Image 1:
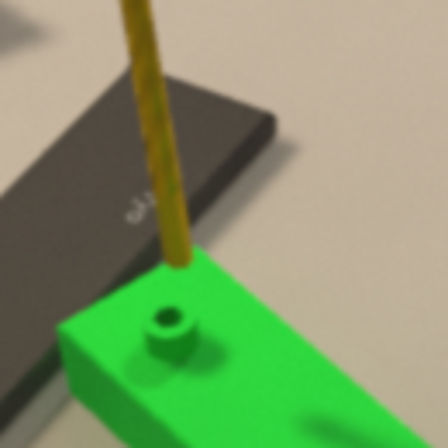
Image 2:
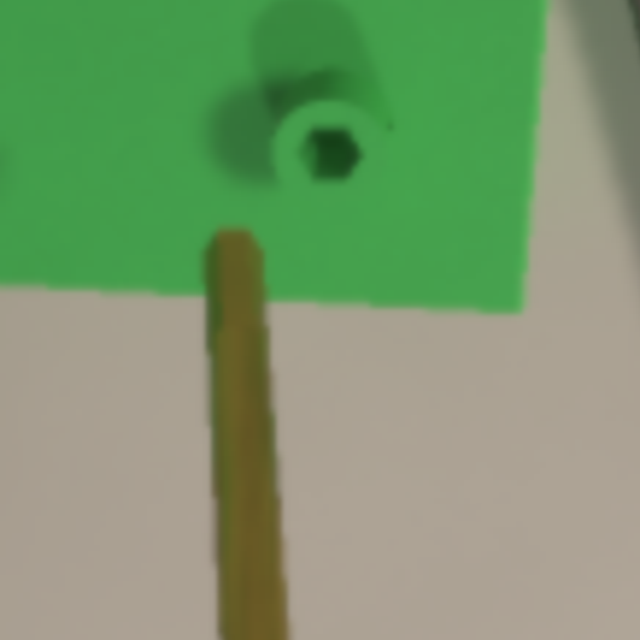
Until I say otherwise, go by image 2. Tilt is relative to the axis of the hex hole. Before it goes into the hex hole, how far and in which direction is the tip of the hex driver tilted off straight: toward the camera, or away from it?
2° toward the camera

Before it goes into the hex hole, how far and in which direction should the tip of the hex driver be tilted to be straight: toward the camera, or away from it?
2° away from the camera

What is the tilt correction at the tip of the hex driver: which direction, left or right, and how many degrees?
Right, 8°

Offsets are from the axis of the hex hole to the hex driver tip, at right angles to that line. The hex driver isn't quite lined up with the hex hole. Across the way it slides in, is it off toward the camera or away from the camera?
away

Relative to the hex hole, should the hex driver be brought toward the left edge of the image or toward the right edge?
It should be brought toward the right edge.
